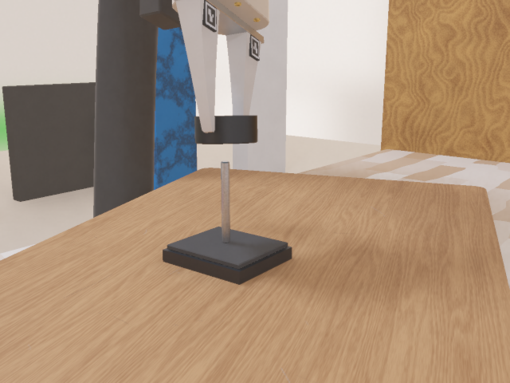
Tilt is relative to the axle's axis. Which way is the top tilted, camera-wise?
Away from the camera.
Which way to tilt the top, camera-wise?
Toward the camera.
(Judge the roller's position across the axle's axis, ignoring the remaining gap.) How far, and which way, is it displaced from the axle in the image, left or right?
1 mm right
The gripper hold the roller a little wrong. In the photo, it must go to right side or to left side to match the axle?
Left side
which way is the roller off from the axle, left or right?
right
